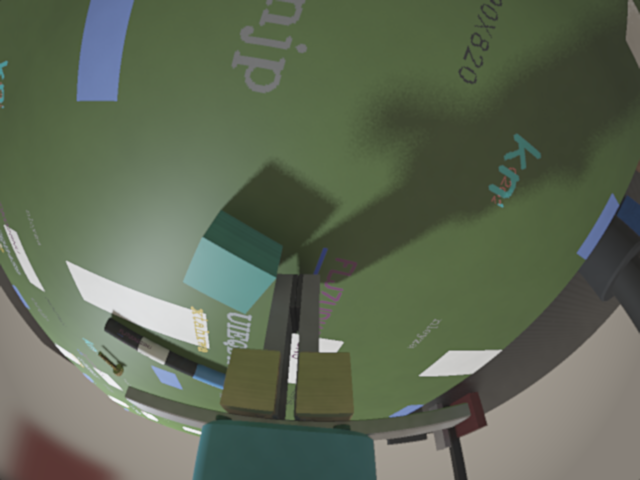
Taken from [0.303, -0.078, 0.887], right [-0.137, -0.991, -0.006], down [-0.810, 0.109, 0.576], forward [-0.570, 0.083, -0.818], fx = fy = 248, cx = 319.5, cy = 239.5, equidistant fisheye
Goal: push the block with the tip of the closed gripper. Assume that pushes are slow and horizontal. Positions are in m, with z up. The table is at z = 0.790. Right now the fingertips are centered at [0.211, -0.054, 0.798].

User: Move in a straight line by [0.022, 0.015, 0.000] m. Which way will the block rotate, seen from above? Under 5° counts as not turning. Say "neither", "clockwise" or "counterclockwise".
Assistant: counterclockwise

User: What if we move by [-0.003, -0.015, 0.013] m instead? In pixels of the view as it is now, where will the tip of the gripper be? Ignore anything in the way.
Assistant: [329, 309]

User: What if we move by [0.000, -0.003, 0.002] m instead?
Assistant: [305, 291]

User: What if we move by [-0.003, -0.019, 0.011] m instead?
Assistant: [337, 306]
